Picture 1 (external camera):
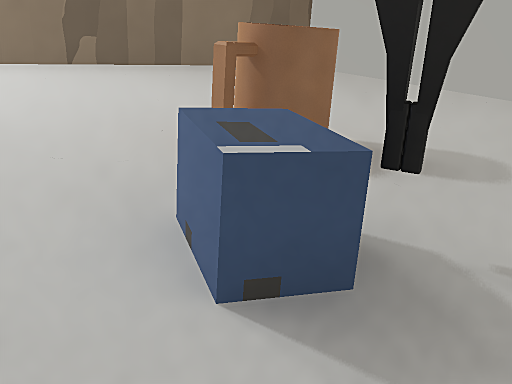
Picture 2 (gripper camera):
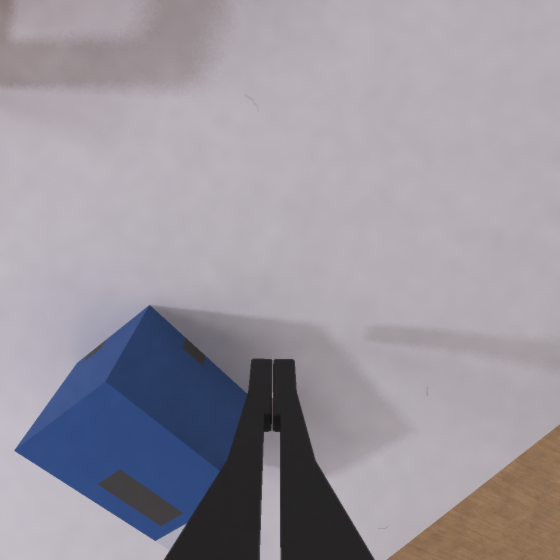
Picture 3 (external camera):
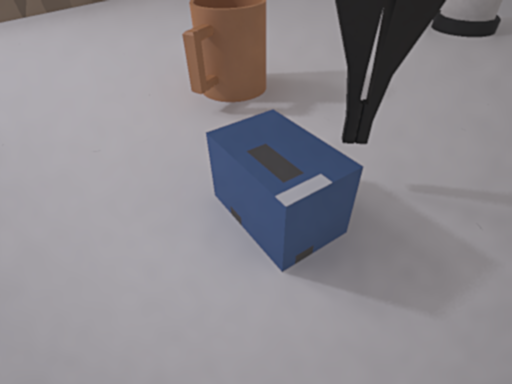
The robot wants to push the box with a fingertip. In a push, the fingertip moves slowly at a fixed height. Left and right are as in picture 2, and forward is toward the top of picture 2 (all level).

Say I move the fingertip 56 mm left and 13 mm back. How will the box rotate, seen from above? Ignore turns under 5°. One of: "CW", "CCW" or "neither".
CCW

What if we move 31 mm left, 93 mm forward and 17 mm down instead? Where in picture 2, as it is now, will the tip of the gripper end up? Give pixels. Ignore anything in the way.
(170, 86)

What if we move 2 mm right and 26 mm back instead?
(279, 420)

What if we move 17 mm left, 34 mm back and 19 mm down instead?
(236, 401)

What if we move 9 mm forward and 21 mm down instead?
(273, 317)

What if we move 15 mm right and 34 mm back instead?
(309, 433)

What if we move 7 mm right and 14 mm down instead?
(290, 343)
